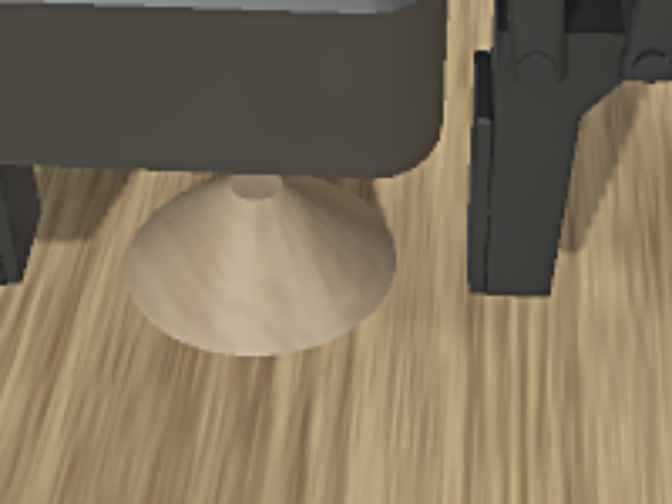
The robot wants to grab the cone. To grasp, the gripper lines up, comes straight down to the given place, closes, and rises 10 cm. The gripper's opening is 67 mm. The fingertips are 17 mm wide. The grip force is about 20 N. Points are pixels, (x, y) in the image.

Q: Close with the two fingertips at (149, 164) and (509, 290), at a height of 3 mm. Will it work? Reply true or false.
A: false
